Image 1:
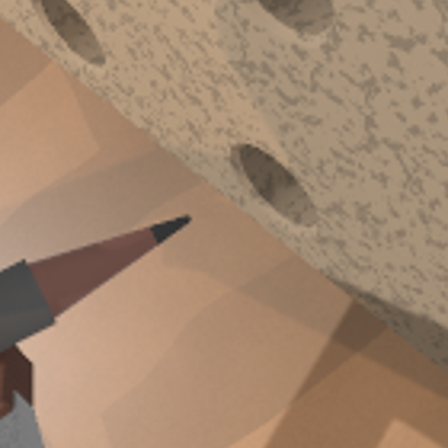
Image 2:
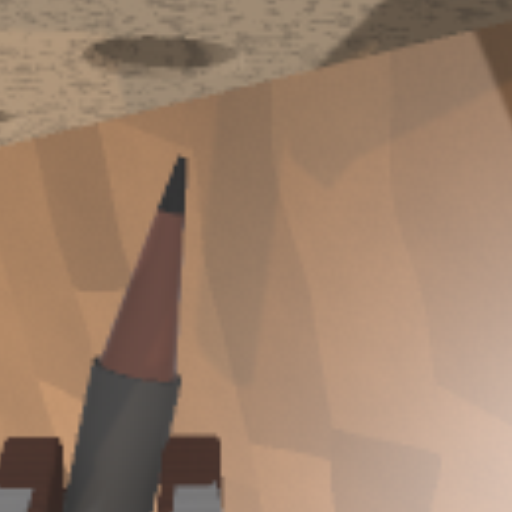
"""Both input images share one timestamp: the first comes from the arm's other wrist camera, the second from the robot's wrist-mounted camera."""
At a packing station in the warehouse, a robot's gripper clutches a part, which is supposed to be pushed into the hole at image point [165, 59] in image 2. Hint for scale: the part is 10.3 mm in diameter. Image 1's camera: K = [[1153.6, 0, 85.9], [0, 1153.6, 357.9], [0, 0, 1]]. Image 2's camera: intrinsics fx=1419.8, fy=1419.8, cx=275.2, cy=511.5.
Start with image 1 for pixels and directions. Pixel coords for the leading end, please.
[189, 217]
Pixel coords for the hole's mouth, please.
[273, 190]
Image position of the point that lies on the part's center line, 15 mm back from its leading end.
[96, 264]
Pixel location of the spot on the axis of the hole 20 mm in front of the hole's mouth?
[167, 290]
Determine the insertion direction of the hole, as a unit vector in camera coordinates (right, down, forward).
[0.72, -0.67, 0.17]
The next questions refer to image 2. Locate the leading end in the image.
[182, 157]
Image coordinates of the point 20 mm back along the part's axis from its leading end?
[144, 335]
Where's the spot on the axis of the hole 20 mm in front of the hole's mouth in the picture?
[160, 265]
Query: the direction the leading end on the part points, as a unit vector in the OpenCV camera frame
[0.23, -0.93, -0.29]
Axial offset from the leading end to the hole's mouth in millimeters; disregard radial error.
6.7 mm
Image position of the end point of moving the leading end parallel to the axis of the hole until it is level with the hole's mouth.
[184, 93]
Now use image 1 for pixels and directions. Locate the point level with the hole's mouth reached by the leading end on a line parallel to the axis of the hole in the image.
[222, 187]
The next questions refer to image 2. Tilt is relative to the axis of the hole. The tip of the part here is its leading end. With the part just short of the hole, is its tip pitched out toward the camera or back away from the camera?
Out toward the camera
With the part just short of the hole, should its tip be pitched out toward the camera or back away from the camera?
Back away from the camera
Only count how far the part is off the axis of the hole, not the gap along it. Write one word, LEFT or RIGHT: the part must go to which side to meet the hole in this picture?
LEFT
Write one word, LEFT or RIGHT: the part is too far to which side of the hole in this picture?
RIGHT
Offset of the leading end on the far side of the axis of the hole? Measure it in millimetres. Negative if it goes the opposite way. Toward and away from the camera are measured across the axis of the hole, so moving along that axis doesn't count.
14.1
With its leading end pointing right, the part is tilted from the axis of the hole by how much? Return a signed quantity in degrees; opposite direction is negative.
10.6
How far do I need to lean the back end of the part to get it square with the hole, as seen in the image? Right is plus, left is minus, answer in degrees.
10.6°
